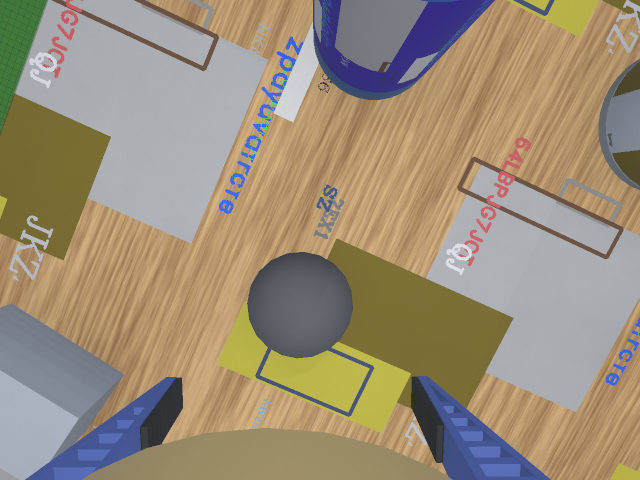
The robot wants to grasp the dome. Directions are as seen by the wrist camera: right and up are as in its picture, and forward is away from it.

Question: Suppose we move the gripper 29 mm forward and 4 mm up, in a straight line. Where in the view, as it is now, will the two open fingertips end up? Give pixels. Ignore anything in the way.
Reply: (205, 357) and (394, 356)

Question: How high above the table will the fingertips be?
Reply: 34 mm

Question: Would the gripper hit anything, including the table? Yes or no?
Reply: No
